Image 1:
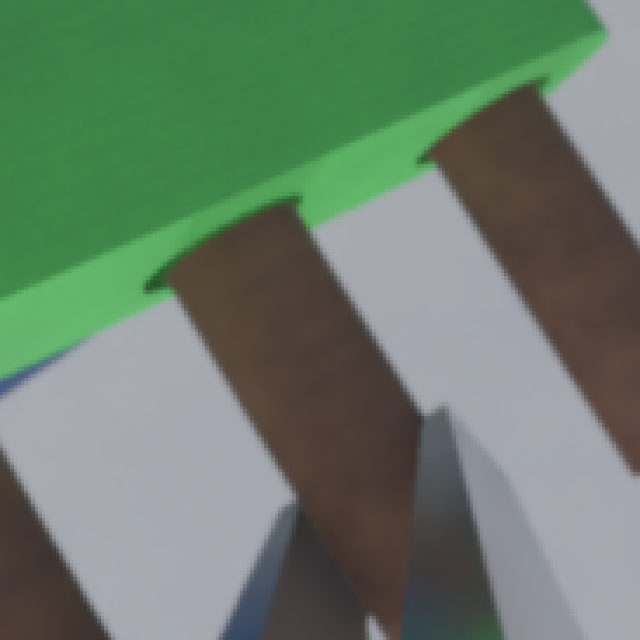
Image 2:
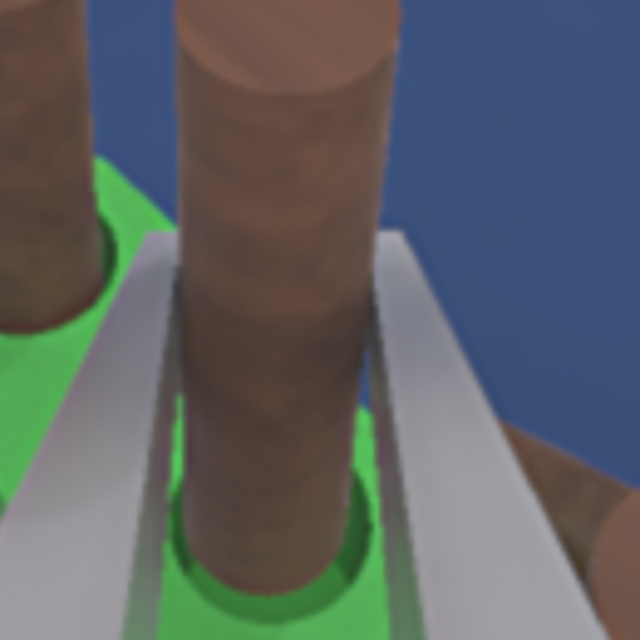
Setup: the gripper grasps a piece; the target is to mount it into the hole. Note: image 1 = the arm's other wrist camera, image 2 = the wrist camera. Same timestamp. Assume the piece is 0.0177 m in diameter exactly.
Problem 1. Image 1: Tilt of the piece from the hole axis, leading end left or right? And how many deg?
0°
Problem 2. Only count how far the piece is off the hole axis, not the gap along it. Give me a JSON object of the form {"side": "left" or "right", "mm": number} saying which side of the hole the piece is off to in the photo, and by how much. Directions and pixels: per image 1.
{"side": "right", "mm": 1}
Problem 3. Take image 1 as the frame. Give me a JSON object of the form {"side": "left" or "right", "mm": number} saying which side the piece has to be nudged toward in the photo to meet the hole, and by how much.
{"side": "left", "mm": 1}
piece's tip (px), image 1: [230, 242]
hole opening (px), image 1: [223, 244]
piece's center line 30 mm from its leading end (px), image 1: [364, 463]
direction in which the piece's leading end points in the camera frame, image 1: [-0.53, -0.82, 0.22]
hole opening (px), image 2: [271, 518]
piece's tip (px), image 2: [264, 512]
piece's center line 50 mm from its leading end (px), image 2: [278, 216]
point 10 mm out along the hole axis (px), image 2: [273, 468]
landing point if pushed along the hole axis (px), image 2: [264, 513]
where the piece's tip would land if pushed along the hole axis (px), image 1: [229, 241]
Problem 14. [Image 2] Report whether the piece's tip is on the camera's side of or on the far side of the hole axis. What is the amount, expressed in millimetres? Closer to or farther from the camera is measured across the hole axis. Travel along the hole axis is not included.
far side, 1 mm
